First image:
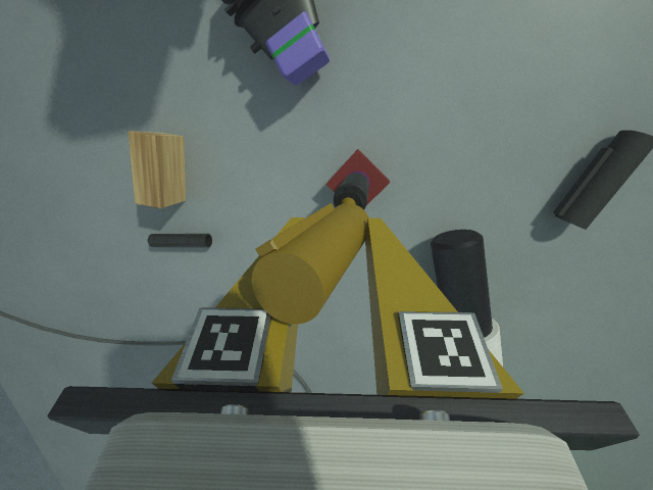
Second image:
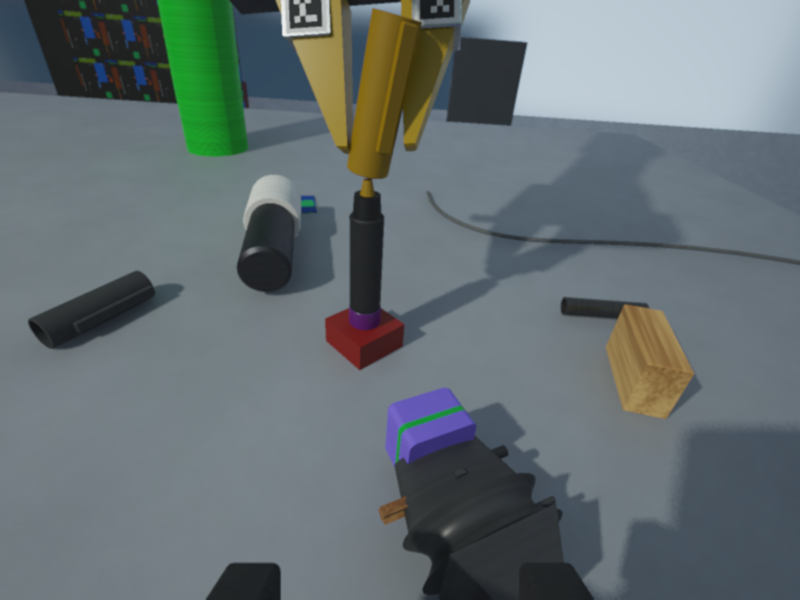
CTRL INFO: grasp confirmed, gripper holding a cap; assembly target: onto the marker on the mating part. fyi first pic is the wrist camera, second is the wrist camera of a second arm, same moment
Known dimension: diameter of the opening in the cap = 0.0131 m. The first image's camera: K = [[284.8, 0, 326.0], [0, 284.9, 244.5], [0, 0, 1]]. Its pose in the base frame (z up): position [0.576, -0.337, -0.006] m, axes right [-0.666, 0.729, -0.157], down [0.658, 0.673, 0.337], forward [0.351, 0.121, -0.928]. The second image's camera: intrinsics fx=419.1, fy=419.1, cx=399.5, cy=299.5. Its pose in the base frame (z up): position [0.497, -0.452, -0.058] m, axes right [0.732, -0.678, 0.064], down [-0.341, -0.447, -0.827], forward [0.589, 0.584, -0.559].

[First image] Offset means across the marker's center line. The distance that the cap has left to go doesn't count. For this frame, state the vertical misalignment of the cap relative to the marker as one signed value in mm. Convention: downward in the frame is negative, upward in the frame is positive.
-6.1 mm
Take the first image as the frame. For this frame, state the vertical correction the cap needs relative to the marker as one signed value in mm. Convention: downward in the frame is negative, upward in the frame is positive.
+6.1 mm
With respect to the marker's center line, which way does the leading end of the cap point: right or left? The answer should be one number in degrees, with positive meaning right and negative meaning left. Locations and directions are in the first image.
+10
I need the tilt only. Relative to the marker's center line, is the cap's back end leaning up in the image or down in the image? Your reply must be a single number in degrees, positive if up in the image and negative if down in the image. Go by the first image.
0
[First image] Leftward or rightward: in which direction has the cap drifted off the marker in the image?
Rightward
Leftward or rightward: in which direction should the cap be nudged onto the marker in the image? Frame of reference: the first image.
Leftward
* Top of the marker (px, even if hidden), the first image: (346, 208)
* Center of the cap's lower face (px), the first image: (348, 225)
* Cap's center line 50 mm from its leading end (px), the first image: (291, 283)
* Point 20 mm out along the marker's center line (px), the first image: (341, 222)
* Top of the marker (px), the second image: (367, 179)
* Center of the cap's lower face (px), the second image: (367, 170)
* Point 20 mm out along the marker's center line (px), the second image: (368, 125)
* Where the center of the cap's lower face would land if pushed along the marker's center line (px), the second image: (367, 174)
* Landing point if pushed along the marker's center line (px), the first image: (349, 224)
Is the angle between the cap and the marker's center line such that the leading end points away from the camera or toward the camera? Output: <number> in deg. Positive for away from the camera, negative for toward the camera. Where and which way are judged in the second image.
+2
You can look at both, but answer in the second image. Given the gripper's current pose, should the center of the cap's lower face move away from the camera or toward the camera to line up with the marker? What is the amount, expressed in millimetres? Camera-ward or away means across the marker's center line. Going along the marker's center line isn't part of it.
Toward, 6.2 mm
